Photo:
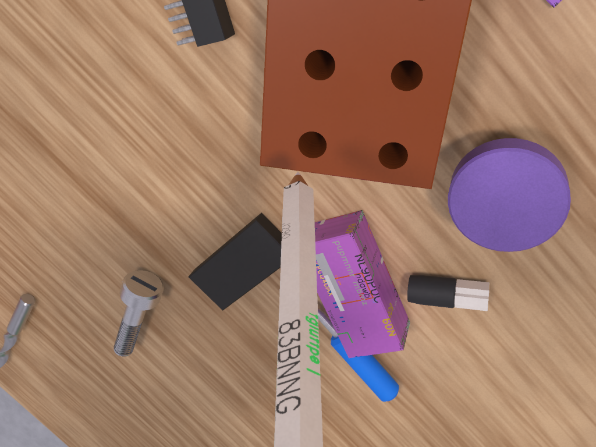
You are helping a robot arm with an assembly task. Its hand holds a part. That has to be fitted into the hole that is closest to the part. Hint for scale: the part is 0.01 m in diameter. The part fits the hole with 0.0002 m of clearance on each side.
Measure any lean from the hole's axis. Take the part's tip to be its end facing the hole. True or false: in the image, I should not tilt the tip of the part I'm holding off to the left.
True

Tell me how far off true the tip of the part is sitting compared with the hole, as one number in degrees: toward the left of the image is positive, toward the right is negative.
10°

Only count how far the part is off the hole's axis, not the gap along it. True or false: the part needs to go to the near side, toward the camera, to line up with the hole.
False

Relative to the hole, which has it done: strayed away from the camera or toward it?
toward

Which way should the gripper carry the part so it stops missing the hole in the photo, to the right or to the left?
It should carry it to the right.

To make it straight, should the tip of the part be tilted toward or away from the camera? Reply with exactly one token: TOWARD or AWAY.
AWAY
